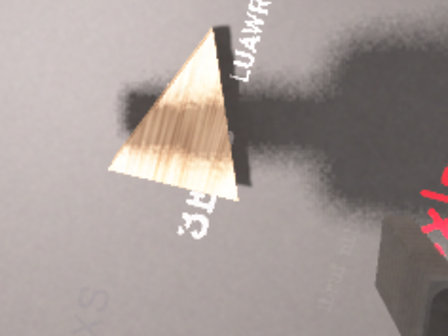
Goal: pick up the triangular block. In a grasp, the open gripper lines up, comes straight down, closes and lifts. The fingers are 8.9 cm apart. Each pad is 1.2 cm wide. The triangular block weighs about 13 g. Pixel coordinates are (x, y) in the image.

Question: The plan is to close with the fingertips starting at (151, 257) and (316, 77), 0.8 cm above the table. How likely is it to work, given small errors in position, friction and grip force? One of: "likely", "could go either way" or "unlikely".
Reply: could go either way
